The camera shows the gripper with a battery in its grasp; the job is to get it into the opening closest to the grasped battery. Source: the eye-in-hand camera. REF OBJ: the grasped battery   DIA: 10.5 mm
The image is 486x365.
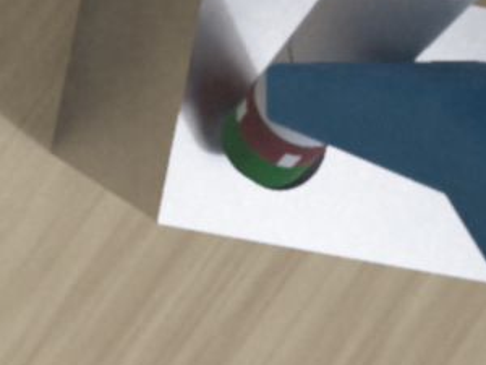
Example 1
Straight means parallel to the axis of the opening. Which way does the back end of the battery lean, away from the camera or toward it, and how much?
Toward the camera, 11 degrees.
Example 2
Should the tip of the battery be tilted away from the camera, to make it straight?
No
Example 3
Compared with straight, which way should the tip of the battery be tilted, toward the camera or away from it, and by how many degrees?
Toward the camera, 11°
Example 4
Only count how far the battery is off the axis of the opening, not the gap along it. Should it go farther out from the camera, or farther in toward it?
Farther out from the camera, 4 mm.
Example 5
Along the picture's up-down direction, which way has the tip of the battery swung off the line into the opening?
Downward
